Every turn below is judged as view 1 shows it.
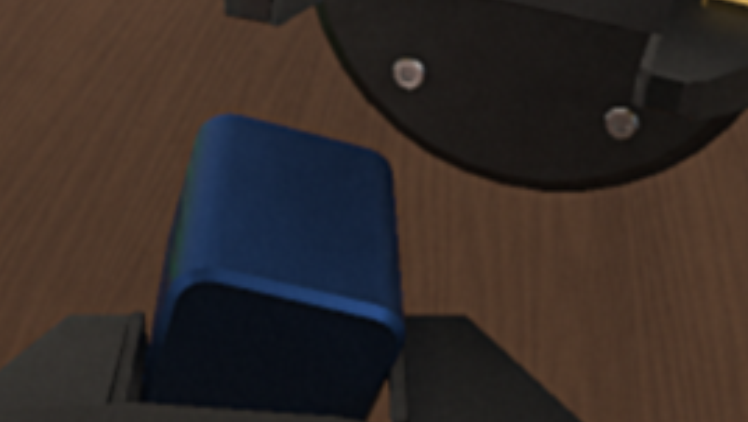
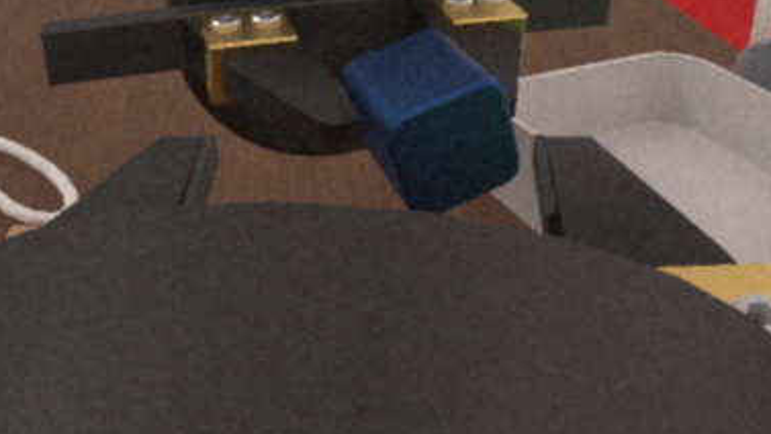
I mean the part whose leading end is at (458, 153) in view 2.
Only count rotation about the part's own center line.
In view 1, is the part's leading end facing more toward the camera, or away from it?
away
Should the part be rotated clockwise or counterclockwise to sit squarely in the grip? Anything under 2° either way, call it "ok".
counterclockwise
